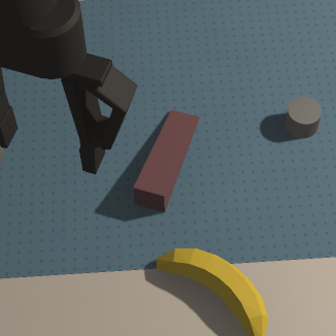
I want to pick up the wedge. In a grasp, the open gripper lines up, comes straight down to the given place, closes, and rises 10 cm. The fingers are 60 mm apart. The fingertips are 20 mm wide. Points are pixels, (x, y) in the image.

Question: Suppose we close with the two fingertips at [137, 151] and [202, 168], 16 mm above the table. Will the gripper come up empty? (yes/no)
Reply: no
